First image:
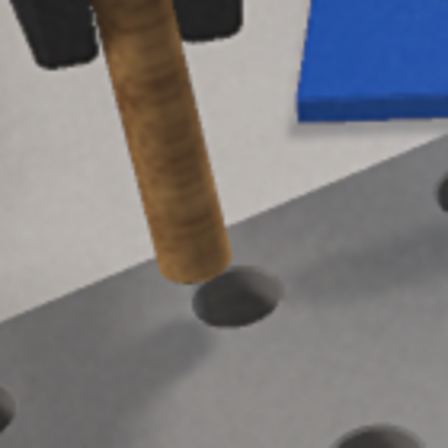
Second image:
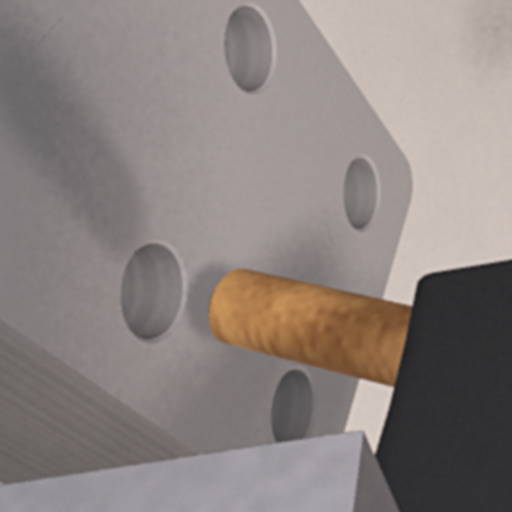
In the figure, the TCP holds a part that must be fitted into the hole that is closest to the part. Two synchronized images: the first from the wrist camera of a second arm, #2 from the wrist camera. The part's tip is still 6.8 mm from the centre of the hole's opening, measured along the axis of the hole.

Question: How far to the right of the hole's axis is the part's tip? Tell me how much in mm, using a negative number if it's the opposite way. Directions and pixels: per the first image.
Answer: -3.6
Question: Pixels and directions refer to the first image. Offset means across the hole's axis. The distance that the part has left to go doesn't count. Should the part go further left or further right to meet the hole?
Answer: right
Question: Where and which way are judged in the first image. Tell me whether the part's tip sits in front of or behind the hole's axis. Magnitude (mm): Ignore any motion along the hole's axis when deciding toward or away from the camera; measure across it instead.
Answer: in front, 2.1 mm
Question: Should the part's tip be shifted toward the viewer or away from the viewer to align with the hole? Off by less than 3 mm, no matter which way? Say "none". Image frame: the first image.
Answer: none
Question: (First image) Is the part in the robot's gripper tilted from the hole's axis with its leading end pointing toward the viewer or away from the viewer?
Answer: toward
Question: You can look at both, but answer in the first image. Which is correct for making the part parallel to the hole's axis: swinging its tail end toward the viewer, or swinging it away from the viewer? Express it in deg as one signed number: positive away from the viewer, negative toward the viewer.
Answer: -9
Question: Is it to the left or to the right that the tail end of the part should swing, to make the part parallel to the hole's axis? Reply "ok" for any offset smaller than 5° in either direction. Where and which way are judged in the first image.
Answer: ok
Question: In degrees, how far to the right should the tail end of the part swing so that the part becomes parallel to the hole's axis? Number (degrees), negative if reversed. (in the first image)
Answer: 2
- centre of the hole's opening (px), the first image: x=235, y=296
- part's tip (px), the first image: x=197, y=267
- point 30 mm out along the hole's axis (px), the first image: x=194, y=82
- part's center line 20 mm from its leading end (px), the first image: x=158, y=109
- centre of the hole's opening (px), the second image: x=155, y=291
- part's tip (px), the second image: x=231, y=305
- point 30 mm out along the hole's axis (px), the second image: x=408, y=303
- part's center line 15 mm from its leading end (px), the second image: x=344, y=332
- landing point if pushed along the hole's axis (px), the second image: x=178, y=302
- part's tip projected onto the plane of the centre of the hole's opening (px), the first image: x=206, y=313
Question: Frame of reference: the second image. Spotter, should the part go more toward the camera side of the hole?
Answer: Yes
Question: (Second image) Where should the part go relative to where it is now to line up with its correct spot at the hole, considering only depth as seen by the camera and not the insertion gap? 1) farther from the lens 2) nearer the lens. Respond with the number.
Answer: 2
